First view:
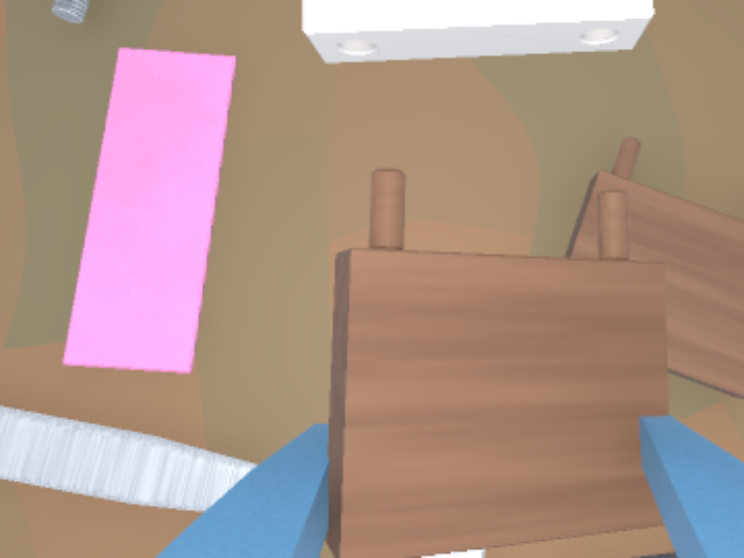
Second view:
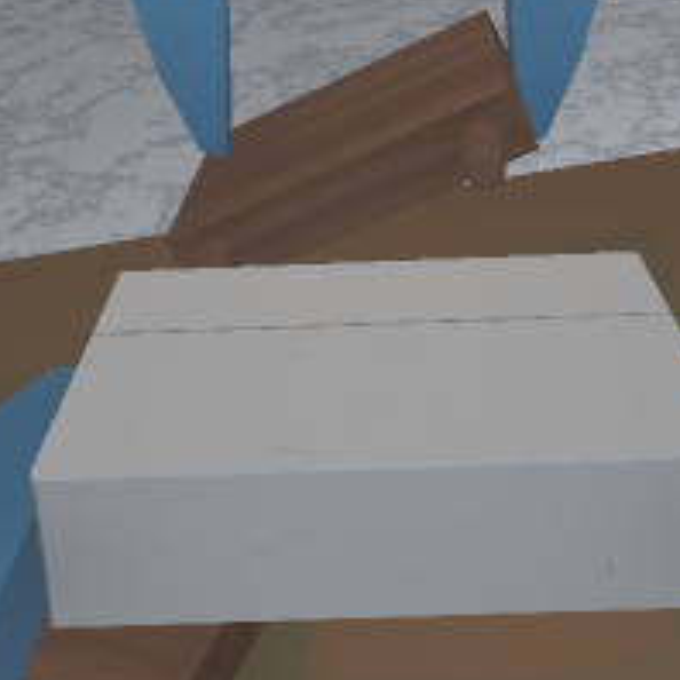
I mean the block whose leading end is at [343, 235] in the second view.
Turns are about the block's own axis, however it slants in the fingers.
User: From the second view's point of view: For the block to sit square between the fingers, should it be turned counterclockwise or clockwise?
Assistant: clockwise
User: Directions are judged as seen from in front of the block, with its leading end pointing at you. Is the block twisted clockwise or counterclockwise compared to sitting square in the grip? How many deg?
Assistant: counterclockwise, 24.5°
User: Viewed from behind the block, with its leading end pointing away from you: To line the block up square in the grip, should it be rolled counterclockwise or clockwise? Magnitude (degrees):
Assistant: counterclockwise, 24.5°
